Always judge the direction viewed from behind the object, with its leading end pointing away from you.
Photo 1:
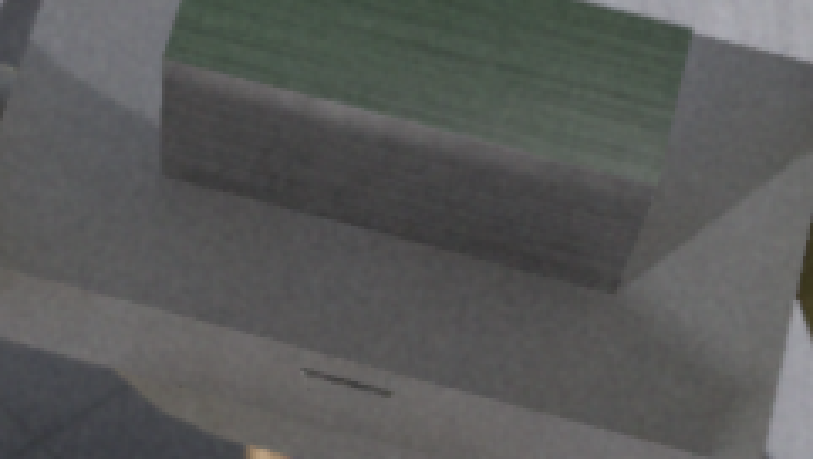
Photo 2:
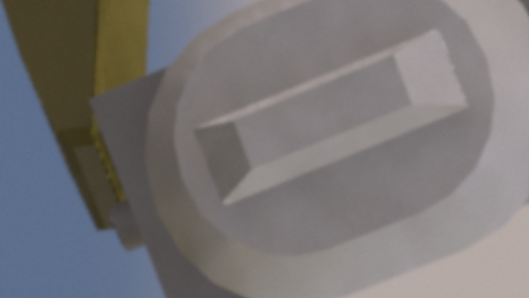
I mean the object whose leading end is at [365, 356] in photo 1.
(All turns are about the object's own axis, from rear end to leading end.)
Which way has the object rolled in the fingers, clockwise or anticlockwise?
clockwise
